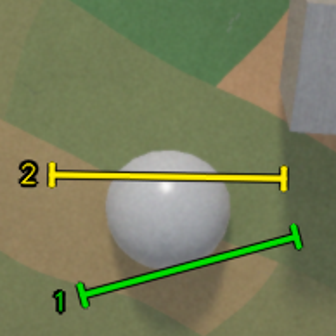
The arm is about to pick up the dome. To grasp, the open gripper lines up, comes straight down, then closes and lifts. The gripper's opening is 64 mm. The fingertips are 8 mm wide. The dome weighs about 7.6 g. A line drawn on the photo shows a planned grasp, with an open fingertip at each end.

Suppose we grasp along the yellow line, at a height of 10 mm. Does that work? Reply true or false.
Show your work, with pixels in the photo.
Open fingertips: (52, 174) and (283, 178)
Way in: clear.
The fingers overlap it by 5 mm from their tips.
They meet a corner or a slope.
That's too steep for friction to hold.
Answer: false
